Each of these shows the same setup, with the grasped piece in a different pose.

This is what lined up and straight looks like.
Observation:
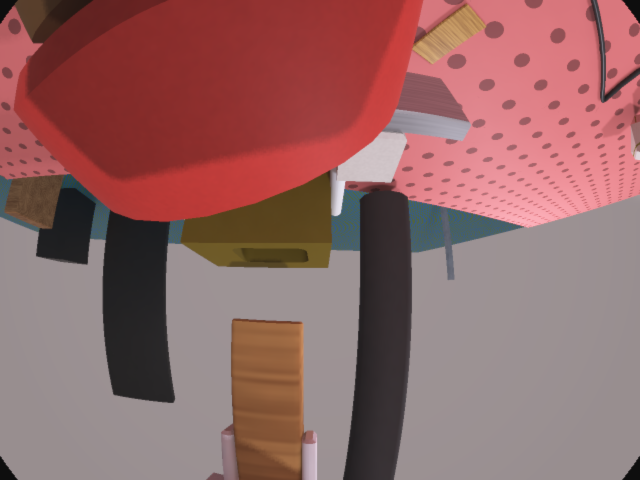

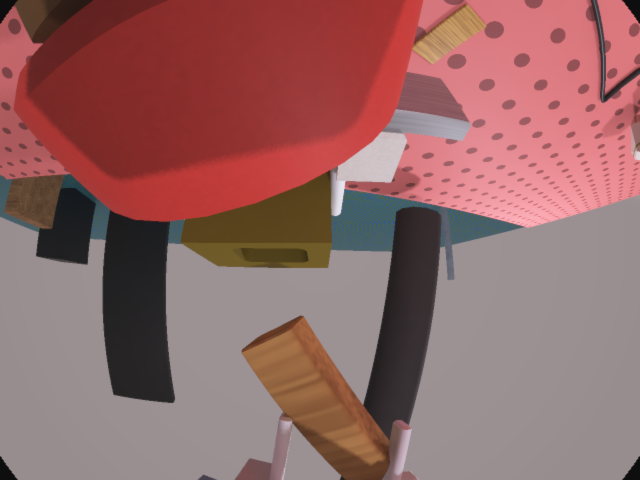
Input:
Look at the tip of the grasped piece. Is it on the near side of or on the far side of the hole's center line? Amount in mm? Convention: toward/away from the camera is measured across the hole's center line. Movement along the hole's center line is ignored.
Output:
2 mm to the far side
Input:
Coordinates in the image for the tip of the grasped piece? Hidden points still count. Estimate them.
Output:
(271, 332)
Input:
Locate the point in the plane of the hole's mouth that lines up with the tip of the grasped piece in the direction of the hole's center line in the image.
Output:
(274, 257)
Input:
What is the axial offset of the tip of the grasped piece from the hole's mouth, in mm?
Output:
26
